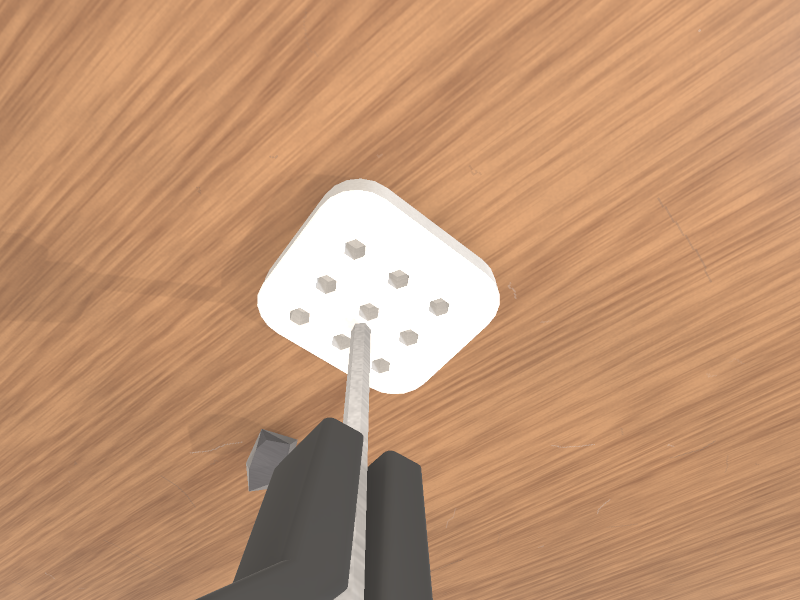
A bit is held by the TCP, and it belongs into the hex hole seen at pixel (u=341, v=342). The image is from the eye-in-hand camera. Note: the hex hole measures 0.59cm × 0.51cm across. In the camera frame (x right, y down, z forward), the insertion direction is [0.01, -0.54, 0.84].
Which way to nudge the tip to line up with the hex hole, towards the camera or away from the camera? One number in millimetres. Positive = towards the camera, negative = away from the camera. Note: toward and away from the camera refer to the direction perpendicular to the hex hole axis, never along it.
-6.5

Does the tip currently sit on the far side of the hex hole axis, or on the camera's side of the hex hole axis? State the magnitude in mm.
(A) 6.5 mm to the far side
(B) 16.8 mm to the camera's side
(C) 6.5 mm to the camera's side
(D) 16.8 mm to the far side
C

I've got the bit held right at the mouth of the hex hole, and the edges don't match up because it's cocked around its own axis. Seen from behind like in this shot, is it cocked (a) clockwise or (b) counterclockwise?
a

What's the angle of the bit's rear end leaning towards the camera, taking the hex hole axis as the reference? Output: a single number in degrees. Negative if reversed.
5

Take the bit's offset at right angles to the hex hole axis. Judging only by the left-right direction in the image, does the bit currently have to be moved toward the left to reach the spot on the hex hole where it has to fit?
Yes

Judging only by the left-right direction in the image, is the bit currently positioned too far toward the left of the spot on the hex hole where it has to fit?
No
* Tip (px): [361, 329]
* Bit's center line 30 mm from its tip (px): [356, 403]
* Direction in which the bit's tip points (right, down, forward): [-0.04, -0.47, 0.88]
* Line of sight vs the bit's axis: 32°
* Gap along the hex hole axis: 1.8 mm
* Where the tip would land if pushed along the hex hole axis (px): [361, 325]
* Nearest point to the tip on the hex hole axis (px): [340, 346]
